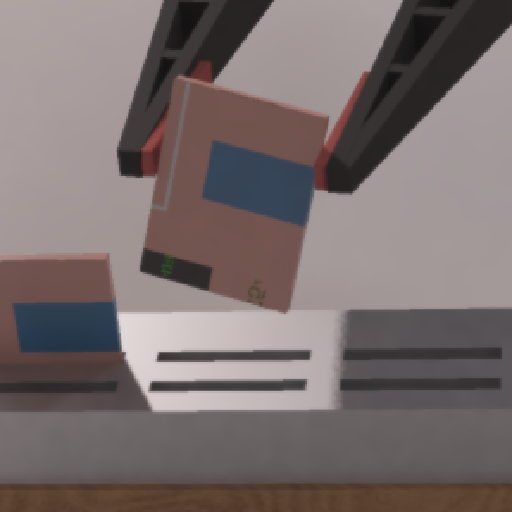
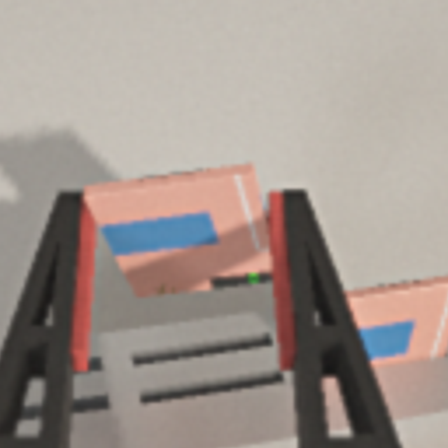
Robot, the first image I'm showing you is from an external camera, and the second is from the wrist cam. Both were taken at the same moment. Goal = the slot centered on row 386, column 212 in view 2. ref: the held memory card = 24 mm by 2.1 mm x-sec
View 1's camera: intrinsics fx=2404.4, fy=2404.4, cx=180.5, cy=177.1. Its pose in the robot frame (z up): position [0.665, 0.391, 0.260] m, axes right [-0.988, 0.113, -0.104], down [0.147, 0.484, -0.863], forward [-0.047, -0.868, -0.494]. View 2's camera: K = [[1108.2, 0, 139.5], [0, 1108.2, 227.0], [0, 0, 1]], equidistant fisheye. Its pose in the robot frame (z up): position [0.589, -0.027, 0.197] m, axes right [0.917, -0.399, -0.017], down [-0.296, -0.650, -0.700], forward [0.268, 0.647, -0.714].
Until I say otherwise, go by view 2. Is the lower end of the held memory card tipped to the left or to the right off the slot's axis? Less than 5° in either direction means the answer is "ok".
right
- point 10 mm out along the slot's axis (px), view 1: [227, 303]
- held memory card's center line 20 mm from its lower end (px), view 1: [237, 170]
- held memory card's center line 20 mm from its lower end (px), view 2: [184, 223]
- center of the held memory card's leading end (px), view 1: [213, 290]
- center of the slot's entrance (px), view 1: [233, 355]
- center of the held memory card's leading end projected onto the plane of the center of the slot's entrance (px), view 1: [224, 384]
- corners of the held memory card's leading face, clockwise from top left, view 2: [136, 287], [281, 269], [282, 281], [136, 298]
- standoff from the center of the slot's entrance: 17.5 mm
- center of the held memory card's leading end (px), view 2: [208, 284]
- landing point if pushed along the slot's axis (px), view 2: [205, 350]

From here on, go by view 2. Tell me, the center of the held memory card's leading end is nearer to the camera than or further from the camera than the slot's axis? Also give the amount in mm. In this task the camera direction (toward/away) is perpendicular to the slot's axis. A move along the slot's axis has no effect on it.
further, 7.7 mm

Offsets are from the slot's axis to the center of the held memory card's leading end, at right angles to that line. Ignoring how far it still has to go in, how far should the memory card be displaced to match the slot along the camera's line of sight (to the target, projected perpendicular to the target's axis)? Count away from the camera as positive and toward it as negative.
-7.7 mm
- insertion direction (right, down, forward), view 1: [0.10, 0.86, 0.49]
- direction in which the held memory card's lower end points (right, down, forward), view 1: [-0.17, 0.92, 0.34]

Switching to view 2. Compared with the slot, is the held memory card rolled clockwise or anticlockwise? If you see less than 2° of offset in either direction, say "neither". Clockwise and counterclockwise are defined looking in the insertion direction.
clockwise

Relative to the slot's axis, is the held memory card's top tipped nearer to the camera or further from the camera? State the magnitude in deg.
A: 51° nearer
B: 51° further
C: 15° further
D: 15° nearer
D

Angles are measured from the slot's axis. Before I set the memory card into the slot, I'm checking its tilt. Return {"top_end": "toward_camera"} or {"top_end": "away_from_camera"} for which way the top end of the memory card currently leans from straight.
{"top_end": "toward_camera"}
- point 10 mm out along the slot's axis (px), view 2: [214, 350]

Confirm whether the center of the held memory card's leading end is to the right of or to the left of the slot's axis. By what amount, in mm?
left, 1.4 mm

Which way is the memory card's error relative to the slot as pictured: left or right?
Left
